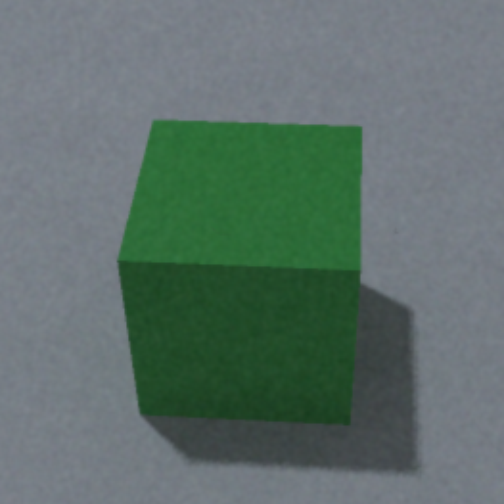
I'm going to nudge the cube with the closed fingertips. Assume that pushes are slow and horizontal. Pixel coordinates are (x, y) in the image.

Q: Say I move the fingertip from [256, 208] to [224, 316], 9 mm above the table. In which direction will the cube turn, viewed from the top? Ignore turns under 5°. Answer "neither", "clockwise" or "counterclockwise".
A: counterclockwise
